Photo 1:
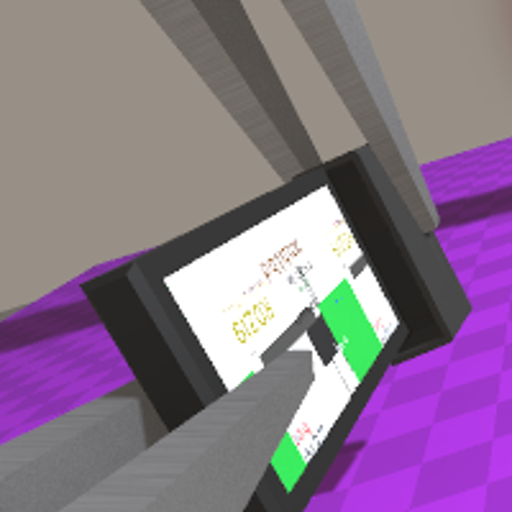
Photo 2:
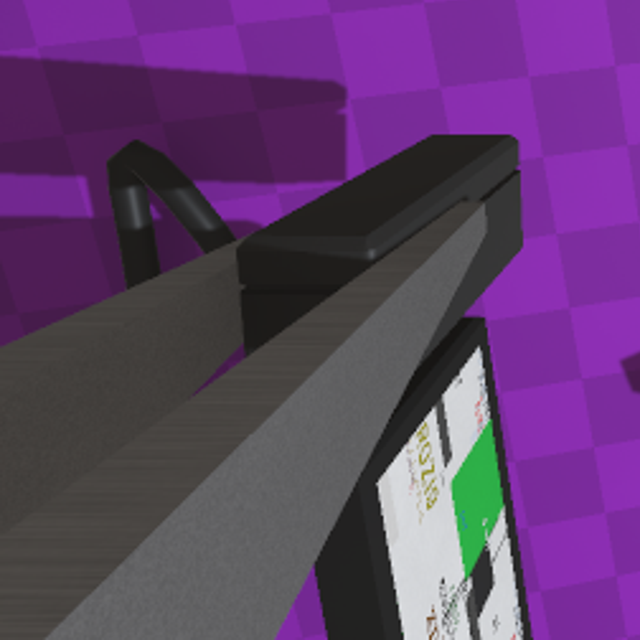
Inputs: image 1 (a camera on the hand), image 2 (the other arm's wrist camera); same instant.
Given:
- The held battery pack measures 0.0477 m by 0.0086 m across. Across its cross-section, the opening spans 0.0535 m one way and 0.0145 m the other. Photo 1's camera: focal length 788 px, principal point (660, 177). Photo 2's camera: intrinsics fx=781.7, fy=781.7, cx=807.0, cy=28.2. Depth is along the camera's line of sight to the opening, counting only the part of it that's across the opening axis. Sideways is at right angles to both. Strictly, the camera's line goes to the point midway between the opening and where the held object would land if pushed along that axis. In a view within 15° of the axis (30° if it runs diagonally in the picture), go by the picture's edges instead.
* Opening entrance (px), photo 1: (374, 261)
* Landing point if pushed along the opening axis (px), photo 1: (367, 244)
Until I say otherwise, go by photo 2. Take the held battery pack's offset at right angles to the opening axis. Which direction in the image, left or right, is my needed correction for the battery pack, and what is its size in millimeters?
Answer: Right, 1.7 mm
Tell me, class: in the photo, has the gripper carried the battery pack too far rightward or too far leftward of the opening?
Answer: It has carried it too far leftward.
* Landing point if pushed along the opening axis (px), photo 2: (403, 322)
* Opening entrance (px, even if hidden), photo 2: (413, 309)
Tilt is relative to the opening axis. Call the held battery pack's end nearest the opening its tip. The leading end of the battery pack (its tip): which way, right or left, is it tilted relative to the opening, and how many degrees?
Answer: Left, 4.9°
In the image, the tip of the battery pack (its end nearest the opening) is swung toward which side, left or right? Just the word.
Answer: left
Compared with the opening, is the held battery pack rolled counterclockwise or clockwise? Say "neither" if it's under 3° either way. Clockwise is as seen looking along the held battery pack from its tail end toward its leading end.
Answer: neither
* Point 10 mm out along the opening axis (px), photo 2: (416, 361)
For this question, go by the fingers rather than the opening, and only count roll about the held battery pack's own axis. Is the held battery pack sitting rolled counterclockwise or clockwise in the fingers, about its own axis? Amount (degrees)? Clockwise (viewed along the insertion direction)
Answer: 22.7° counterclockwise
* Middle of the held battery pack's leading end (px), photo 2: (407, 380)
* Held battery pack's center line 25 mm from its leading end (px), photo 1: (321, 287)
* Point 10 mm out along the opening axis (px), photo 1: (360, 273)
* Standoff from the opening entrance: 10.8 mm
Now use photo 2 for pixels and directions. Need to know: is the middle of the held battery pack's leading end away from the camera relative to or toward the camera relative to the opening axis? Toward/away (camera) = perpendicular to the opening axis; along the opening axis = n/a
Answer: Toward
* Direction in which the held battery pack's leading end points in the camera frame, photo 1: [-0.10, -0.17, 0.98]
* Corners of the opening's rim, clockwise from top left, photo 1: (303, 183), (351, 161), (442, 336), (395, 356)
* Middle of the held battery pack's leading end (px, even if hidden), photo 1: (352, 256)
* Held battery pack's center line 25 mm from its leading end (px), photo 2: (428, 509)
